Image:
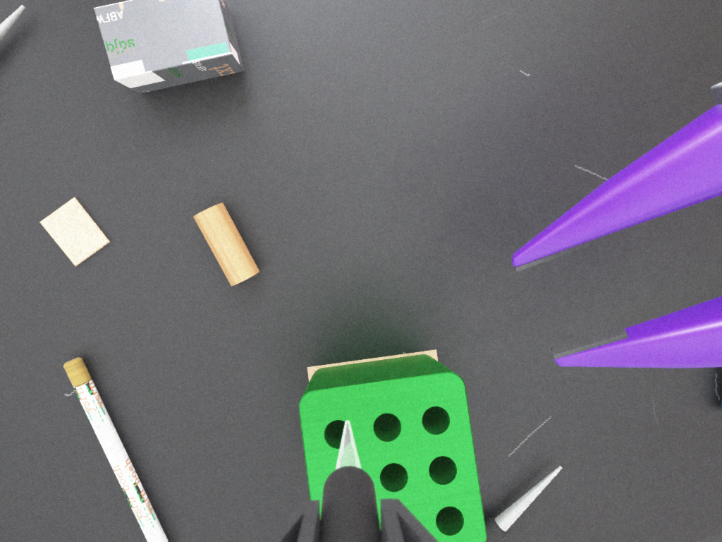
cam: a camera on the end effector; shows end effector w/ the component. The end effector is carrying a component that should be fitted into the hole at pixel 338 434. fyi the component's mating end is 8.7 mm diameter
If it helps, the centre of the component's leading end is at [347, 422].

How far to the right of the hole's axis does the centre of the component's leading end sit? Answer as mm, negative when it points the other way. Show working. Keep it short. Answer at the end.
Tip at [347, 422], hole at [338, 434]
Gap along the axis ≈ 31.0 mm
Pushed straight in, it lands at [347, 404]
Its miss has a component of 9.3 px to the right
Scale that way ≈ 2.4 px/mm
Offset = 9.3 / 2.4 = 3.9 mm
=> 3.9

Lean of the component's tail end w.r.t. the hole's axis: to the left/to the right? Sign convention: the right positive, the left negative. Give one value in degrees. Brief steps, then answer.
Tip at [347, 422]
50 mm back along its center line: [348, 489]
If it were straight, that would be at [347, 472]
The difference has a component of 1.9 px to the right
At about 3.98 px/mm, that's 1.9 / 3.98 = 0.5 mm
Its tail end leans asin(0.5 / 50) = 1° that way, so its tip points to the left
=> 1

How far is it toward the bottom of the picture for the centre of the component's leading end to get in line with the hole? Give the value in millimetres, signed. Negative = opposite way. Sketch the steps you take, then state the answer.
Tip at [347, 422], hole at [338, 434]
Gap along the axis ≈ 31.0 mm
Pushed straight in, it lands at [347, 404]
Its miss has a component of 30.0 px toward the top of the picture
Scale that way ≈ 2.45 px/mm
Offset = 30.0 / 2.45 = 12.2 mm
=> 12.2

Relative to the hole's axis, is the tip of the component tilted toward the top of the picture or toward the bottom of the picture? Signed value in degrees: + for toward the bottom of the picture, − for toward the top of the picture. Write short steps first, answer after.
Tip at [347, 422]
50 mm back along its center line: [348, 489]
If it were straight, that would be at [347, 472]
The difference has a component of 17.8 px toward the bottom of the picture
At about 4.08 px/mm, that's 17.8 / 4.08 = 4.4 mm
Its tail end leans asin(4.4 / 50) = 5° that way, so its tip points toward the top of the picture
=> -5

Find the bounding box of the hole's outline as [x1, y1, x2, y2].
[324, 419, 352, 448]

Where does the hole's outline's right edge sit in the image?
[352, 434]

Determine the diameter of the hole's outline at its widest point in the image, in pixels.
29 px

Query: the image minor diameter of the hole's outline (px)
28 px

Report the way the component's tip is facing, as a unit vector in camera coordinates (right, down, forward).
[-0.03, -0.03, 1.00]

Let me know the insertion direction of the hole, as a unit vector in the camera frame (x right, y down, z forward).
[-0.03, 0.06, 1.00]
